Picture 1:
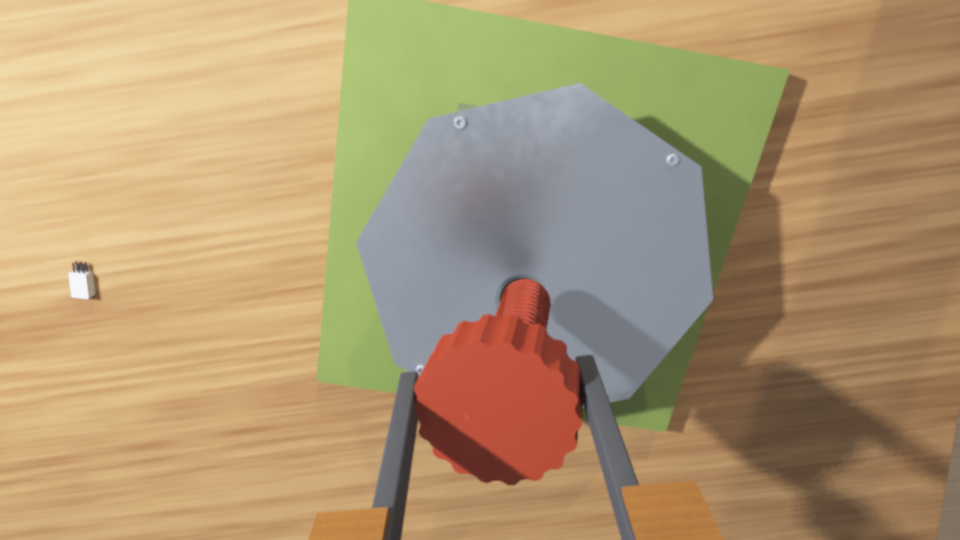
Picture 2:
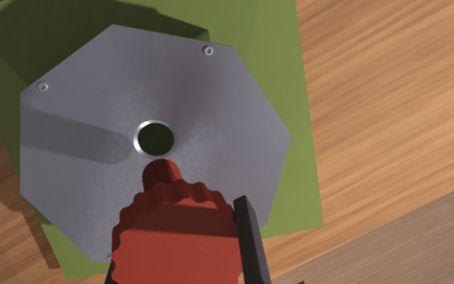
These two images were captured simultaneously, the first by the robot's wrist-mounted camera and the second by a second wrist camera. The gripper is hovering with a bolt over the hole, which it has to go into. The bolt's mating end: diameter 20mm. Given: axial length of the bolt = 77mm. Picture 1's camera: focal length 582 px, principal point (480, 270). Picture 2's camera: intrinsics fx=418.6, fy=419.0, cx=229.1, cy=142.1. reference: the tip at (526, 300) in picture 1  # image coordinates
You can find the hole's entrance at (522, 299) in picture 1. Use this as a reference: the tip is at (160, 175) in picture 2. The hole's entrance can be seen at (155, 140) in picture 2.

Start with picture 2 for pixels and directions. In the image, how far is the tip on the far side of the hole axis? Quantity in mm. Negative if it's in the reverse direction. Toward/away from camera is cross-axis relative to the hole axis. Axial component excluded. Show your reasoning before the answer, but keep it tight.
Picture 2: tip at (160, 175), hole at (155, 140)
Picture 1: tip at (526, 300), hole at (522, 299)
Let g be the gap along the axis, d the offset away from picture 2's camera, and s the offset to the right in picture 2
s ≈ 6.0 mm
In picture 2 it looks 17.3 mm out along the axis: 0.41 g + 0.91 d - 0.03 s = 17.3
In picture 1 it looks 0.6 mm out along the axis: 0.41 g - 0.65 d - 0.64 s = 0.6
Solving: g = 24.1 mm, d = 8.4 mm
Final answer: +8.4
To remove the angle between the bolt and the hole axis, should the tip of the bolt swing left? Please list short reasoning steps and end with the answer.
Tip at (160, 175)
50 mm back along its center line: (172, 222)
If it were straight, that would be at (152, 234)
The difference has a component of 18.4 px right
At about 2.48 px/mm, that's 18.4 / 2.48 = 7.4 mm
Its rear end leans asin(7.4 / 50) = 9° that way, so its tip points left
Final answer: no
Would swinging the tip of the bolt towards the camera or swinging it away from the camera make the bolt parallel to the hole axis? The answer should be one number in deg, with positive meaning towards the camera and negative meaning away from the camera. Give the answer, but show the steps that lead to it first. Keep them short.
Tip at (160, 175)
50 mm back along its center line: (172, 222)
If it were straight, that would be at (152, 234)
The difference has a component of 12.7 px towards the camera
At about 2.06 px/mm, that's 12.7 / 2.06 = 6.2 mm
Its rear end leans asin(6.2 / 50) = 7° that way, so its tip points away from the camera
Final answer: +7
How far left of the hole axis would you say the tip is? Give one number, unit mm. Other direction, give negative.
-6.0
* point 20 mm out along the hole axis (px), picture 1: (525, 319)
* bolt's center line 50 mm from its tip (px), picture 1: (508, 365)
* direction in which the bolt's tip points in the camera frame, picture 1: [0.19, -0.37, 0.91]
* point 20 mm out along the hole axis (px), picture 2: (152, 155)
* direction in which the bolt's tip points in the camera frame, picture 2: [-0.25, -0.31, 0.92]
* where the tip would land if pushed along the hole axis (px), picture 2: (163, 155)
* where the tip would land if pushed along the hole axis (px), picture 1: (522, 278)
